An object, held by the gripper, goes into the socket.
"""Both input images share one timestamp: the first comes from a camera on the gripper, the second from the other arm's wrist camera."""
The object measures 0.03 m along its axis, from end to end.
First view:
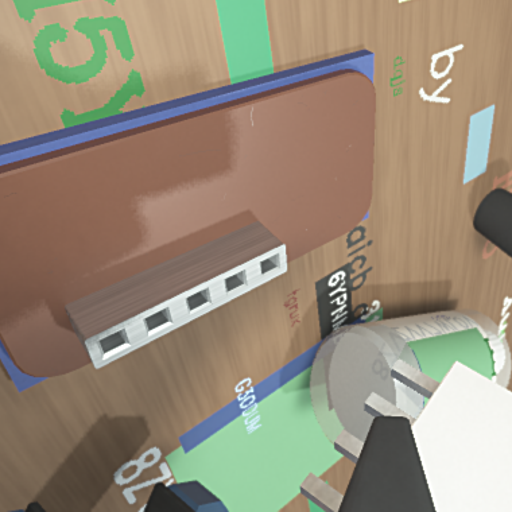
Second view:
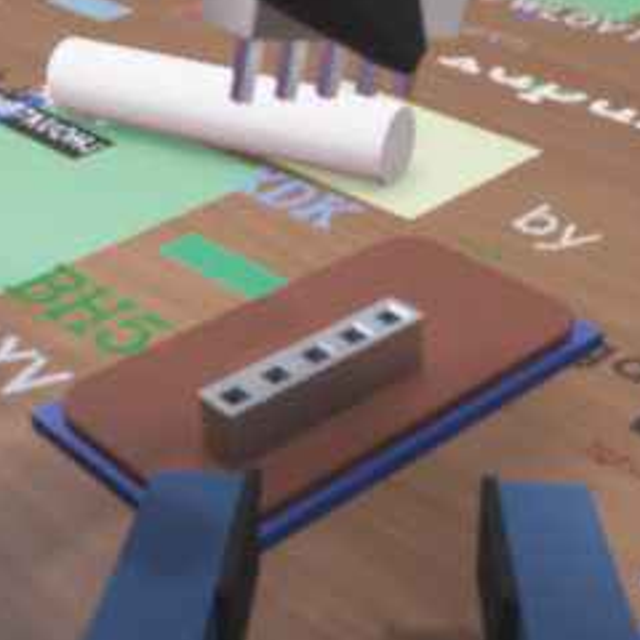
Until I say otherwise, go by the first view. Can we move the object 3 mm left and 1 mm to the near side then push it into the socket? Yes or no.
No. Tilt the object's back end 13° left and 6° to the near side, pivoting on its leading end. Roll it 2° clockwise, as seen from its back end. Then make that move, and slide it straight in.
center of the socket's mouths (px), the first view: (198, 301)
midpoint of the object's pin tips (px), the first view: (338, 439)
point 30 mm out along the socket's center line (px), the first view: (284, 404)
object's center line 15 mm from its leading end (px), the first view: (419, 494)
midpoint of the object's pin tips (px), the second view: (325, 98)
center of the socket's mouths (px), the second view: (316, 352)
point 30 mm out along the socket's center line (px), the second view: (311, 176)
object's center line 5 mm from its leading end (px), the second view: (332, 62)
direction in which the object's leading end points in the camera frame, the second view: [-0.21, 0.90, 0.38]
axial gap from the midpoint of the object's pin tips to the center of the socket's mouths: 41 mm
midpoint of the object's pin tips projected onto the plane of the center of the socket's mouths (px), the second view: (329, 344)
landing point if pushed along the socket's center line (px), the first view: (213, 293)
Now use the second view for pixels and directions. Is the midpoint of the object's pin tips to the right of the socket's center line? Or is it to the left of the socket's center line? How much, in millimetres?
right, 2 mm
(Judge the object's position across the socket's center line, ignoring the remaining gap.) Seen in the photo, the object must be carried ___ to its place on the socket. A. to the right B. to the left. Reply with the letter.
B
